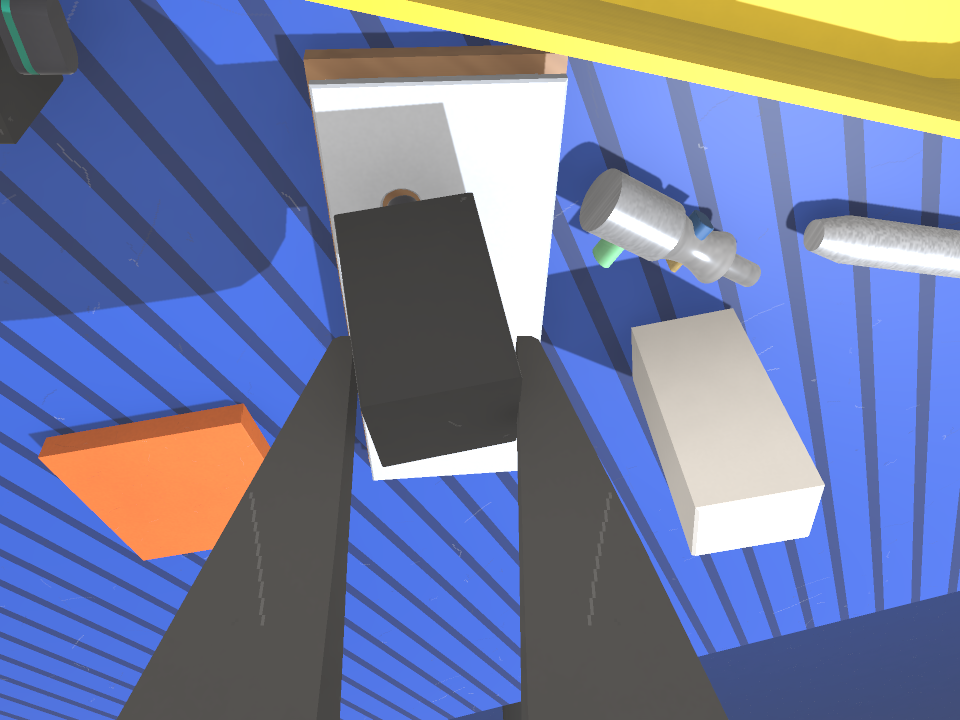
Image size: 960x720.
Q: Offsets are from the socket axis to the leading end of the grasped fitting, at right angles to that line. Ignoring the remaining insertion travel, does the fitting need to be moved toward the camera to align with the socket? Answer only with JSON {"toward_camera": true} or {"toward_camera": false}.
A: {"toward_camera": false}

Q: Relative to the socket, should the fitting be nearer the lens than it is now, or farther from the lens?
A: Farther

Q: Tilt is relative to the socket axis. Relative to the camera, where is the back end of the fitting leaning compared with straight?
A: Away from the camera

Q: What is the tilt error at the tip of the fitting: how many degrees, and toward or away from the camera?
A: 15° toward the camera
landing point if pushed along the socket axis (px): (403, 199)
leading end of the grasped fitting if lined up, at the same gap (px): (403, 237)

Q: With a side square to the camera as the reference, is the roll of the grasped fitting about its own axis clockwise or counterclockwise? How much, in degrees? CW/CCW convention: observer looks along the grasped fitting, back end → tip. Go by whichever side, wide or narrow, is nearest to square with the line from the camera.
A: 2° clockwise
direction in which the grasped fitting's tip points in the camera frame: [-0.20, -0.86, 0.47]
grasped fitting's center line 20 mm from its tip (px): (424, 317)

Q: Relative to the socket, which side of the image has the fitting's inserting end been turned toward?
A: Left

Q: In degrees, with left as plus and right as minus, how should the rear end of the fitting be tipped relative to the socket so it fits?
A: +8°

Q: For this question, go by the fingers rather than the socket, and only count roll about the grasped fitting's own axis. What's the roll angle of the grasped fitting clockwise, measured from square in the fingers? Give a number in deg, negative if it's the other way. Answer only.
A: -1
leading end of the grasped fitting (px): (404, 216)
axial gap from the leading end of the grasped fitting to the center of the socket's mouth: 5 mm
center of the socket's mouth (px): (403, 220)

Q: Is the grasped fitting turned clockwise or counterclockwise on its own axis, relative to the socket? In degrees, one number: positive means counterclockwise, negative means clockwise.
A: +4

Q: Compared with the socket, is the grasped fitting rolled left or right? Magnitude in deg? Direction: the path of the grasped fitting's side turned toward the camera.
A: 4° left
